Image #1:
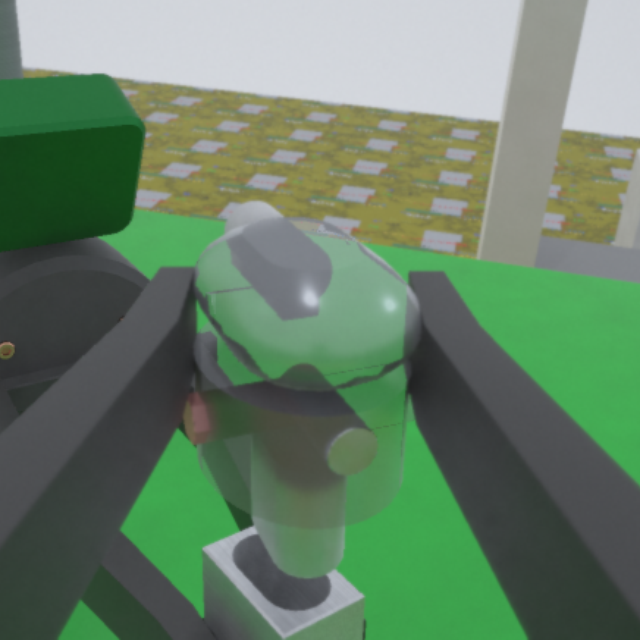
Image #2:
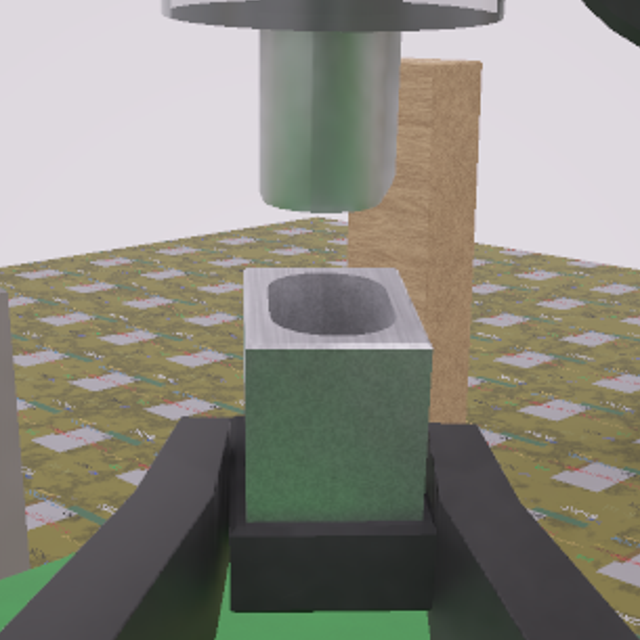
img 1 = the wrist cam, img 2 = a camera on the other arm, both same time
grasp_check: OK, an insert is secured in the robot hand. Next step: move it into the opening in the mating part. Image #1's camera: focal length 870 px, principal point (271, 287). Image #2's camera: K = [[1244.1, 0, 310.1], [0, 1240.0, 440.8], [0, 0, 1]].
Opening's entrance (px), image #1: (280, 569)
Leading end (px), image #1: (296, 537)
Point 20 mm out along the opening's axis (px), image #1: (281, 467)
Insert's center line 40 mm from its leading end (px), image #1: (300, 305)
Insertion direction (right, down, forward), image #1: [0.00, 0.92, 0.39]
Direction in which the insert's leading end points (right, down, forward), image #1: [0.00, 0.92, 0.39]
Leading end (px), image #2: (329, 190)
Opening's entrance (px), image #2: (329, 301)
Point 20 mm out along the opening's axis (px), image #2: (335, 80)
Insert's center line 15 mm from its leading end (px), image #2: (333, 21)
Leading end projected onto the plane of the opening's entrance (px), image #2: (326, 288)
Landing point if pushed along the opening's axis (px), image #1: (295, 584)
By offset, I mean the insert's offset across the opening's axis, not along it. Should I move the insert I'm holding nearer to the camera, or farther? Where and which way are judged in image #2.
I should move it nearer.
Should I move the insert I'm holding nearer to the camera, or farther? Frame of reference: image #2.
I should move it nearer.
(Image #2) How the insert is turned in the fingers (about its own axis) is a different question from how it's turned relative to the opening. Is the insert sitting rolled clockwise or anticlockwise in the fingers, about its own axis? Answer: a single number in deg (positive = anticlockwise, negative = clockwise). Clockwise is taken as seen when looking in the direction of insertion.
23
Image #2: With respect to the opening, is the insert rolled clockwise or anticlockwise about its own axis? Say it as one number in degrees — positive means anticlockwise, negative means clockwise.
-14
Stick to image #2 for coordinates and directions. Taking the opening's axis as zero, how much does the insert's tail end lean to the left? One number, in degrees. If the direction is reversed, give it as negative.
0
